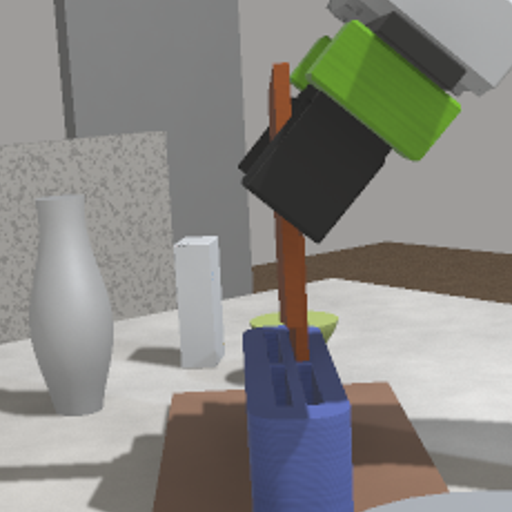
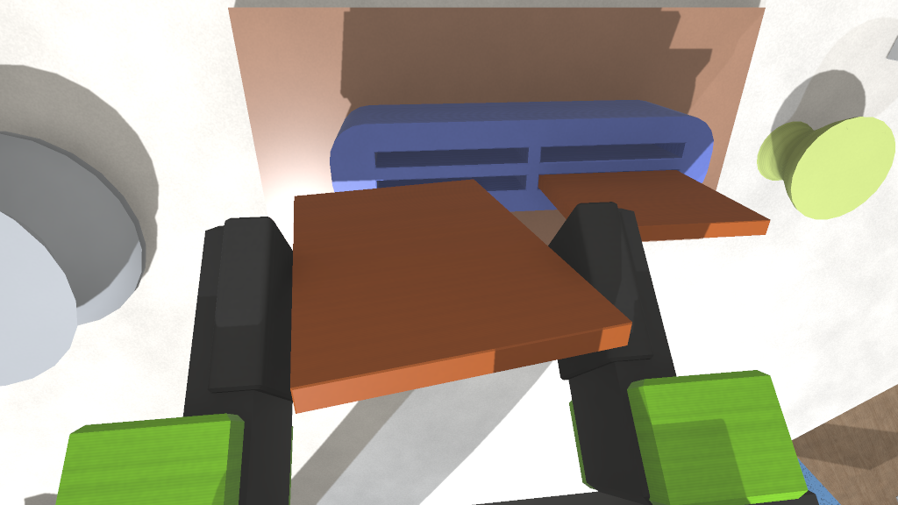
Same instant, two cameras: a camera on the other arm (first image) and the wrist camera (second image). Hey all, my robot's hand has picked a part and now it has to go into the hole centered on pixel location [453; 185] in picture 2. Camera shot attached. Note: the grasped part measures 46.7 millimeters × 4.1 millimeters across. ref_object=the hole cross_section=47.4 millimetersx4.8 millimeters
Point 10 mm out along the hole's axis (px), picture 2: (457, 196)
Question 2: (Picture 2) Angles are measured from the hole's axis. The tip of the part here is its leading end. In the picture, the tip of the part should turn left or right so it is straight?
right
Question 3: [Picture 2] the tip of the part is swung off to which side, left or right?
left
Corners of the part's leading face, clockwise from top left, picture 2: (294, 195), (473, 178), (473, 193), (296, 211)
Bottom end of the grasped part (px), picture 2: (388, 194)
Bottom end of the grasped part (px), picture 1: (290, 324)
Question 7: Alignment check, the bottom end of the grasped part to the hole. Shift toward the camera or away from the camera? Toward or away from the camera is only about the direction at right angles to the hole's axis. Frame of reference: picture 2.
Away
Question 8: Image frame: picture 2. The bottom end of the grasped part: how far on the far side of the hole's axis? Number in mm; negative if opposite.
-9.0
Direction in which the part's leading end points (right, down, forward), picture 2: [-0.28, -0.43, 0.86]
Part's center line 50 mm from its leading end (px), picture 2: (438, 290)
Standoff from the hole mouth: 23.1 mm
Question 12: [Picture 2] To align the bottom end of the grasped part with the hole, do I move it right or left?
Right
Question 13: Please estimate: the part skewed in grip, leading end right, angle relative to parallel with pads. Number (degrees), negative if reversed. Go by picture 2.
-10
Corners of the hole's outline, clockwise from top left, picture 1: (296, 364), (311, 363), (324, 404), (307, 404)
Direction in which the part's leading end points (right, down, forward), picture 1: [0.06, 1.00, 0.06]
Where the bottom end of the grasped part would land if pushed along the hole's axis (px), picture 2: (389, 169)
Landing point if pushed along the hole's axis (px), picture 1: (293, 401)
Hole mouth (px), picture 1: (309, 382)
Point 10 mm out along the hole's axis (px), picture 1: (308, 351)
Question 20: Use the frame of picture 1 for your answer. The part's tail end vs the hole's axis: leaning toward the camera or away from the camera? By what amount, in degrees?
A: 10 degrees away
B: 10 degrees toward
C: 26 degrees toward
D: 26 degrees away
A
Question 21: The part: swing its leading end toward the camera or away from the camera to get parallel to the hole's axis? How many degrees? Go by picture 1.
Away, 10 degrees
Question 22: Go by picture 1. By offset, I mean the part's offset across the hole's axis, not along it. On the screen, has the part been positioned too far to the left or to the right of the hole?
It has been positioned too far to the left.
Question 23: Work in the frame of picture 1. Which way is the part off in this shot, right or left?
It's off to the left.
